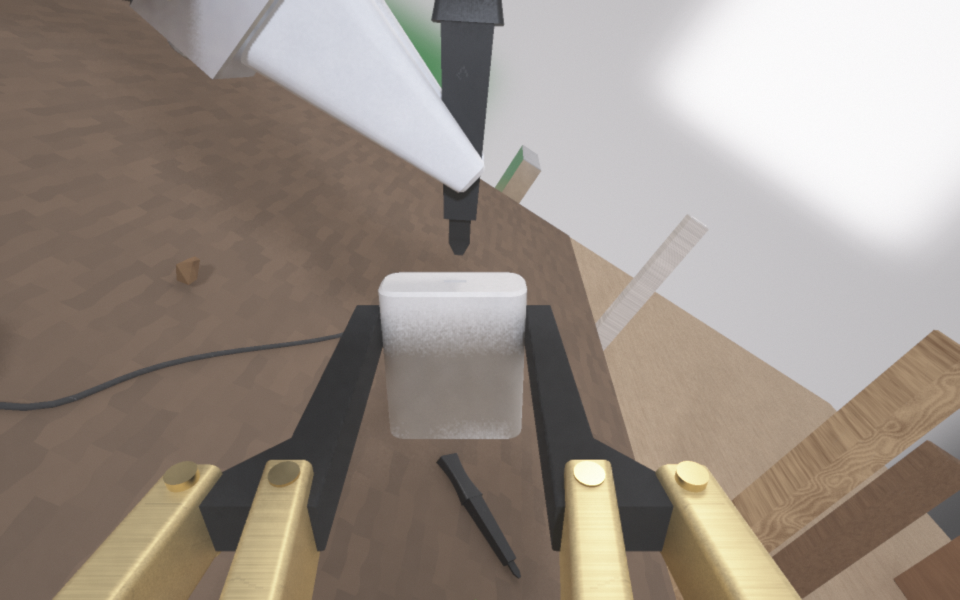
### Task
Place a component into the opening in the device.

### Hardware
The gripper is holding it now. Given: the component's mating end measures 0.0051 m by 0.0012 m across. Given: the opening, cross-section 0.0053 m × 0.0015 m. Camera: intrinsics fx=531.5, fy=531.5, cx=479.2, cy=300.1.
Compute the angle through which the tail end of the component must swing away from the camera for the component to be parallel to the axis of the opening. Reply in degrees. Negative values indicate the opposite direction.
-1
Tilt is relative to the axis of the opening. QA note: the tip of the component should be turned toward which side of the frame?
Right
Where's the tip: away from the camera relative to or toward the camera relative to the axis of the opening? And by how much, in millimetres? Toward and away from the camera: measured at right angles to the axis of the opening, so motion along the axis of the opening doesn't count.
Away, 4 mm
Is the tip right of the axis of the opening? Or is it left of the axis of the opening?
Right
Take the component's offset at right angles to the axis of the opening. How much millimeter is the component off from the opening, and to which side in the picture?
1 mm to the right
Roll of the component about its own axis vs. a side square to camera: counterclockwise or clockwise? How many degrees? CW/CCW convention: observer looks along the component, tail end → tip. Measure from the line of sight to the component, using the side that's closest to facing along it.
Clockwise, 1°
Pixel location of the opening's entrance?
(455, 281)
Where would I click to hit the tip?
(458, 254)
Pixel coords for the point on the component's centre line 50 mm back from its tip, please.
(468, 20)
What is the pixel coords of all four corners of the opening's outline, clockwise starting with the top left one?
(444, 280), (466, 280), (466, 282), (443, 282)
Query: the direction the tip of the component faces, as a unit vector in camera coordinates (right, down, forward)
[-0.05, 0.92, 0.39]
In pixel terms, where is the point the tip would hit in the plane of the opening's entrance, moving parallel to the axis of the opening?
(459, 274)
